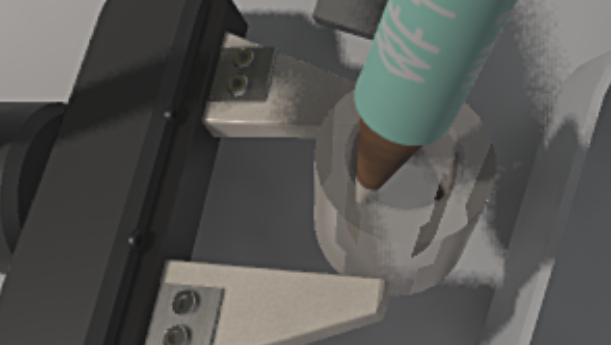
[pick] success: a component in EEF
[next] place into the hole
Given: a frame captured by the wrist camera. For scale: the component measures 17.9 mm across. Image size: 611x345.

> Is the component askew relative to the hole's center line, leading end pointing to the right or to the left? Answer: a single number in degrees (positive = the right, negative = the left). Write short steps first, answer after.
Leading end at (360, 199)
50 mm back along its center line: (438, 28)
If it were straight, that would be at (376, 76)
The difference has a component of 51.9 px to the right
At about 6.51 px/mm, that's 51.9 / 6.51 = 8.0 mm
Its back end leans asin(8.0 / 50) = 9° that way, so its leading end points to the left
=> -9

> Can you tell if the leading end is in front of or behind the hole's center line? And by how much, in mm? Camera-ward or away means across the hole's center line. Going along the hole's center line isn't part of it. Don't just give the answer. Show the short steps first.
Leading end at (360, 199), hole at (404, 156)
Gap along the axis ≈ 1.0 mm
Pushed straight in, it lands at (360, 201)
Its miss has a component of 53.4 px toward the viewer
Scale that way ≈ 4.54 px/mm
Offset = 53.4 / 4.54 = 11.8 mm
=> In front, 11.8 mm

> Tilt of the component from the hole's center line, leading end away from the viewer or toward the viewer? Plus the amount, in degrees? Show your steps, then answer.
Leading end at (360, 199)
50 mm back along its center line: (438, 28)
If it were straight, that would be at (376, 76)
The difference has a component of 65.9 px away from the viewer
At about 5.48 px/mm, that's 65.9 / 5.48 = 12.0 mm
Its back end leans asin(12.0 / 50) = 14° that way, so its leading end points toward the viewer
=> Toward, 14°
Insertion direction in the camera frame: [0.03, 0.53, 0.85]
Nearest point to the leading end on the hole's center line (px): (405, 154)
